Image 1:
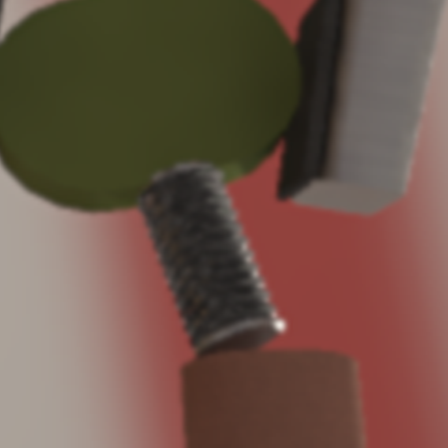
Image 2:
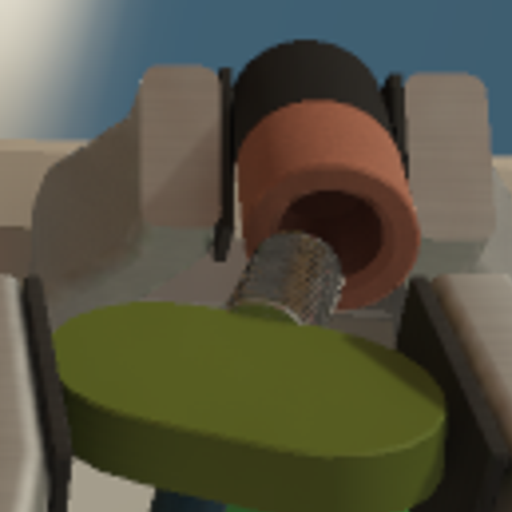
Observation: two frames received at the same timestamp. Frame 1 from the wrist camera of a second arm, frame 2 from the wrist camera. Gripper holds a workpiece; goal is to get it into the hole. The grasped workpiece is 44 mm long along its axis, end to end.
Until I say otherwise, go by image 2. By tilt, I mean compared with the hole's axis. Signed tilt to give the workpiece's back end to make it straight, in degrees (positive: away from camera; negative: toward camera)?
+12°
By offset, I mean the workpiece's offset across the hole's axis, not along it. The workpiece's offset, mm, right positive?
-4.1 mm
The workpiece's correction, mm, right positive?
4.1 mm
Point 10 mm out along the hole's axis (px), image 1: (259, 271)
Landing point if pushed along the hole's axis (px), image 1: (240, 358)
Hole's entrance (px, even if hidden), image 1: (267, 363)
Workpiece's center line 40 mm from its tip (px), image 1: (115, 27)
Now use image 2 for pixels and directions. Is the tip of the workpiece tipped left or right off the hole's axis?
Right
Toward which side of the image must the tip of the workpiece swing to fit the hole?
Left
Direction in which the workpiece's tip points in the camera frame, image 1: [0.26, 0.84, -0.48]
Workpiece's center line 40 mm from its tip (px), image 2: (215, 446)
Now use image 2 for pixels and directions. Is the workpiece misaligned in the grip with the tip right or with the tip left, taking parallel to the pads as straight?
Right
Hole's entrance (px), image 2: (331, 240)
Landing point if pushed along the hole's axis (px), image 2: (295, 265)
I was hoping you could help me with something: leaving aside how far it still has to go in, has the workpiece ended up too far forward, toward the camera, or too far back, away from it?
back
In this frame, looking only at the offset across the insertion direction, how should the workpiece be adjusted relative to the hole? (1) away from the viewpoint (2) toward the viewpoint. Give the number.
2
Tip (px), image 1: (239, 343)
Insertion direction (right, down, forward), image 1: [0.00, 0.94, -0.35]
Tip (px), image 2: (297, 272)
